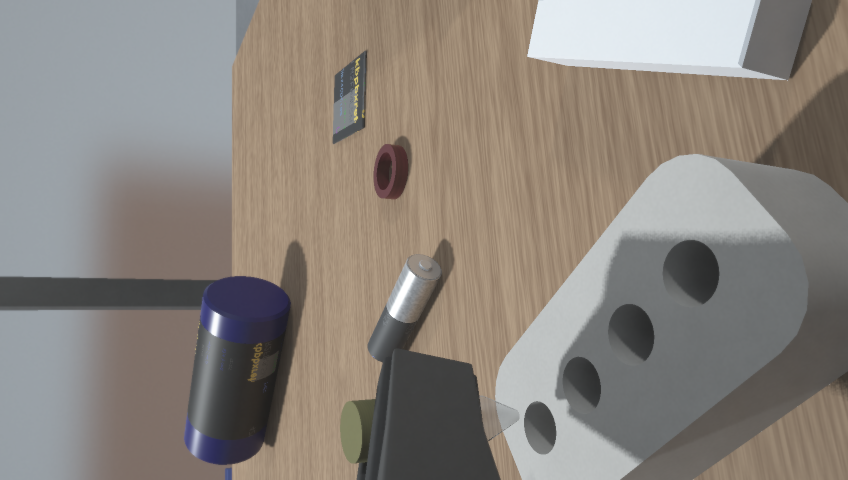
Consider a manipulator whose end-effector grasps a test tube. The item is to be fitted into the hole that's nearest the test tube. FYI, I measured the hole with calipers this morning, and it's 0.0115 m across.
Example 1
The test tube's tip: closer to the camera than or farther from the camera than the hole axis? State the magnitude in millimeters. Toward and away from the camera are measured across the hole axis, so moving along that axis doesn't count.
2.9 mm closer
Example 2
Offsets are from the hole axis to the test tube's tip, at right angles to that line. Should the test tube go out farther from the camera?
Yes
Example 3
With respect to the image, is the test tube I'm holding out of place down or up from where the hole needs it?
up
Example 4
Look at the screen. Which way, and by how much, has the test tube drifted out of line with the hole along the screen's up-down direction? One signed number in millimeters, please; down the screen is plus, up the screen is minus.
-3.1 mm
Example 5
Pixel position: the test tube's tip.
(516, 415)
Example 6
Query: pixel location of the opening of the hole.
(539, 427)
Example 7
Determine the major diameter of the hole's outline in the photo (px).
54
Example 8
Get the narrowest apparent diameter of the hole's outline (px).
31
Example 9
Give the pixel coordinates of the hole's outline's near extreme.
(555, 426)
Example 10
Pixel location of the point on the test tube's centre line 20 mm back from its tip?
(435, 423)
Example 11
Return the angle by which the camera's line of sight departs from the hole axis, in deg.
53
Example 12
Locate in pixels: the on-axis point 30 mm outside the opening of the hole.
(420, 441)
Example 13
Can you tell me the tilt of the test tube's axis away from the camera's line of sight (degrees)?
55
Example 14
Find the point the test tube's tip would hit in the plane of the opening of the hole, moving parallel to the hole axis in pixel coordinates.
(545, 412)
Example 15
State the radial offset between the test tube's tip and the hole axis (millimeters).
4.3
